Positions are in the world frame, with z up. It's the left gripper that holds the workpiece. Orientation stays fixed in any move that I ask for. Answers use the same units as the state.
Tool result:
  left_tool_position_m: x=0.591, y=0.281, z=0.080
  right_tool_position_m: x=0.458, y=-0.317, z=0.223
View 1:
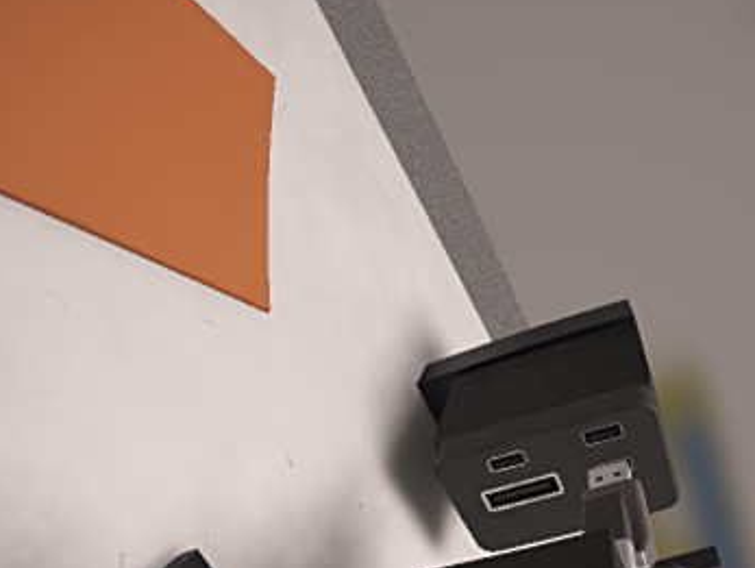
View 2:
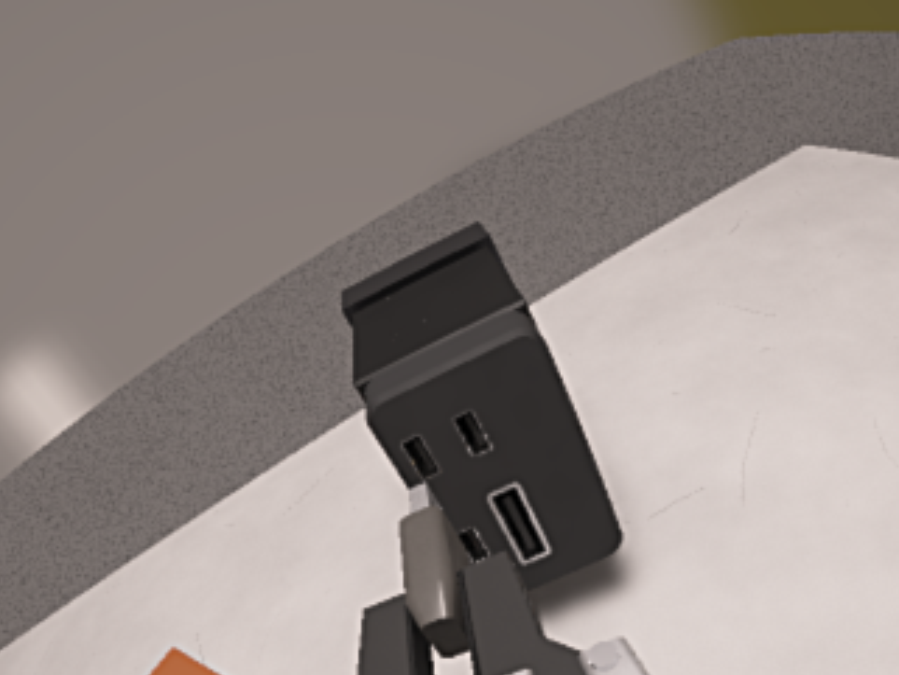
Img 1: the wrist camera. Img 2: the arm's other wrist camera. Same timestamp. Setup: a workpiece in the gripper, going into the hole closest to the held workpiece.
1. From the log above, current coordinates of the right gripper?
x=0.458, y=-0.317, z=0.223
